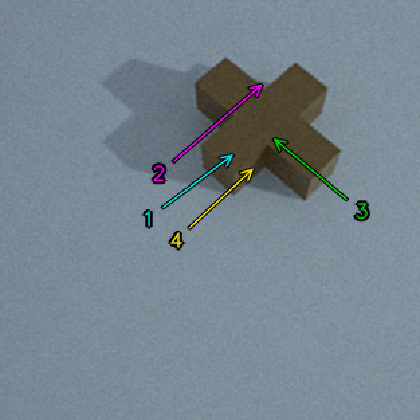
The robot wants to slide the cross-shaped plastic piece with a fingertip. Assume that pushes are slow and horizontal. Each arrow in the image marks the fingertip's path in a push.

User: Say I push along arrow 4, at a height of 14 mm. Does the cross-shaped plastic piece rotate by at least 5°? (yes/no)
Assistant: yes
